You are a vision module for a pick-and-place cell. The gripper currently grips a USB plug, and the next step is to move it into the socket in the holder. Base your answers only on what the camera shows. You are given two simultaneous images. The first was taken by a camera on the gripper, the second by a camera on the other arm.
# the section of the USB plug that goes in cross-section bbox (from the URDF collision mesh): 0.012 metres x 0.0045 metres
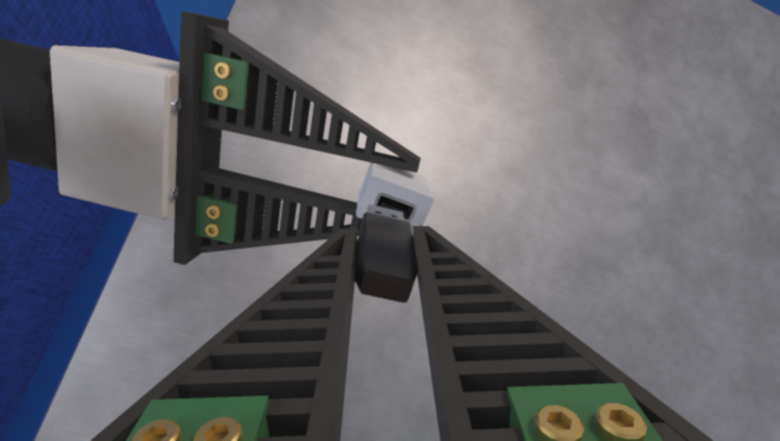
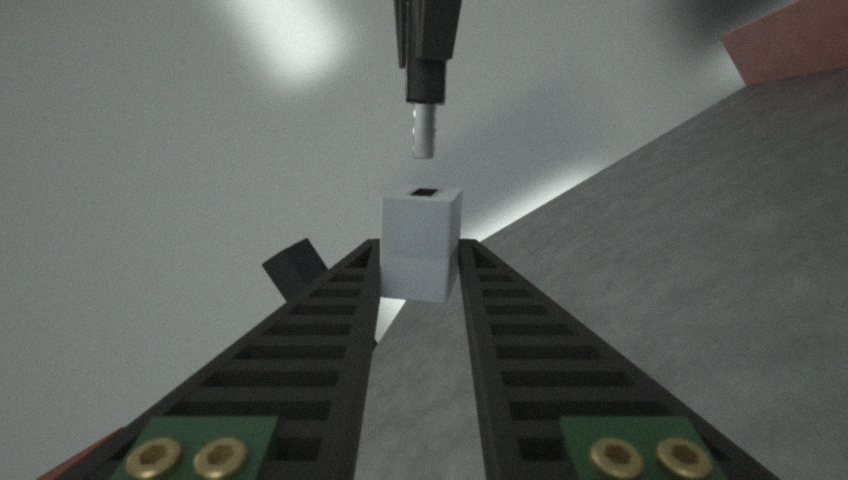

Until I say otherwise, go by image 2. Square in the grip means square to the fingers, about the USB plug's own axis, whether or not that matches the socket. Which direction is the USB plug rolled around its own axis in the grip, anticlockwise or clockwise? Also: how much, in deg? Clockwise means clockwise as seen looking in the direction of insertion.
16 deg clockwise
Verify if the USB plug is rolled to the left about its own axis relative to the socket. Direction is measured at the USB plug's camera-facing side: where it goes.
no
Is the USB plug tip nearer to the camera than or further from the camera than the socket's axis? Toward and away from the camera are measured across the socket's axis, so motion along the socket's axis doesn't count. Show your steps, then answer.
Image 2: tip at [424, 157], socket at [424, 192]
Image 1: tip at [384, 213], socket at [394, 207]
Let g be the gap along the axis, d the offset away from image 2's camera, and s the offset to the right in image 2
s ≈ -0.4 mm
In image 2 it looks 8.1 mm out along the axis: 0.99 g + 0.14 d = 8.1
In image 1 it looks -3.8 mm across the axis (right is positive): 0.96 d - 0.28 s = -3.8
Solving: g = 8.8 mm, d = -4.1 mm
Answer: nearer
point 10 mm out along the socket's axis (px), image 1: [395, 218]
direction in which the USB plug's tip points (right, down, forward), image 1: [-0.03, -0.39, 0.92]
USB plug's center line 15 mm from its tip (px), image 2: [426, 90]
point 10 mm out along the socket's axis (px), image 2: [426, 150]
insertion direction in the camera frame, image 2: [-0.03, 0.97, 0.24]
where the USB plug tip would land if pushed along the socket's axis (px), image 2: [423, 194]
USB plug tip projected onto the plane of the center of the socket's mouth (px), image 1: [383, 204]
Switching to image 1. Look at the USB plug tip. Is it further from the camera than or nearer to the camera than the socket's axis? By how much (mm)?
1.4 mm nearer
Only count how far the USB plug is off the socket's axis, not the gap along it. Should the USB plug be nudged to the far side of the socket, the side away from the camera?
Yes
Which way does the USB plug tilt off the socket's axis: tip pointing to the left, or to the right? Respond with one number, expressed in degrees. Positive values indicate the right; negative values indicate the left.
0
